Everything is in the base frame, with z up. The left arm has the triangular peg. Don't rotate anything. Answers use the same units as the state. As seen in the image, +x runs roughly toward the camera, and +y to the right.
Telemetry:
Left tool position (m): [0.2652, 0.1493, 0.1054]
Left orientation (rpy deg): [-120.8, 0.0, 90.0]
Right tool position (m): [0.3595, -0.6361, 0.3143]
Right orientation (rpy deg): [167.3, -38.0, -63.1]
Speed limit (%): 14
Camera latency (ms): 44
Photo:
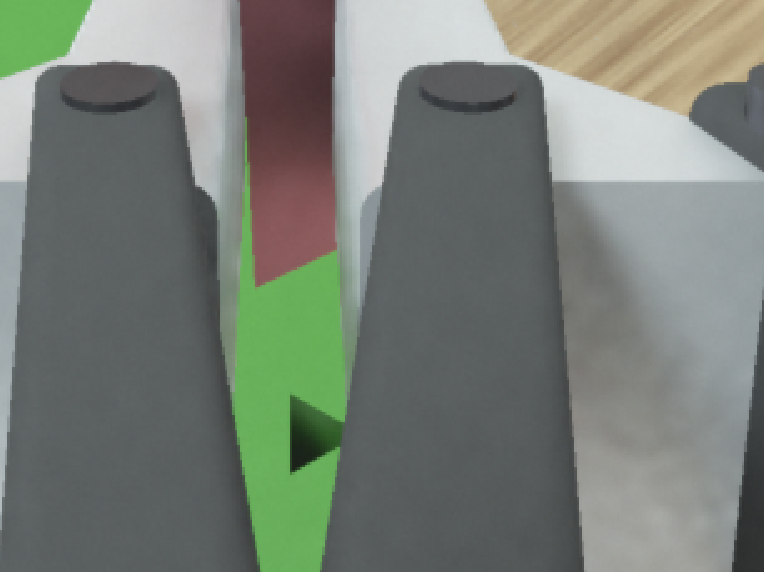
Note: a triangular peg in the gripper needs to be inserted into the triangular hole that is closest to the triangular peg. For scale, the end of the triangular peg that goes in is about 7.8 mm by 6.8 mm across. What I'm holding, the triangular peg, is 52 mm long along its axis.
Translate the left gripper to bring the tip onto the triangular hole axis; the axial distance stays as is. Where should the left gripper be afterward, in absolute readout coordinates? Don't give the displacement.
[0.2622, 0.1522, 0.1054]
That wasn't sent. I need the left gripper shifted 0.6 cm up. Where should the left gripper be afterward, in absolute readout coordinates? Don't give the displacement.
[0.2652, 0.1493, 0.1114]
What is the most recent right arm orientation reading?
[167.3, -38.0, -63.1]
